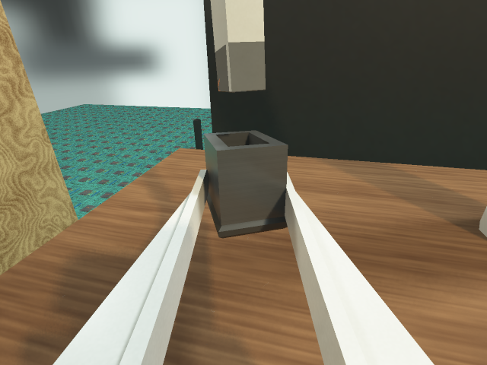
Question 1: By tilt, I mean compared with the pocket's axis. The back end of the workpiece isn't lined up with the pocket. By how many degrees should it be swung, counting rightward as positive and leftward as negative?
+1.9°
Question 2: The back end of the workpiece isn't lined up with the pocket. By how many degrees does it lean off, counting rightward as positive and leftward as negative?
-1.9°
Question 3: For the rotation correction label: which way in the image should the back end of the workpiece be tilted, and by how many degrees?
Right, 1.9°
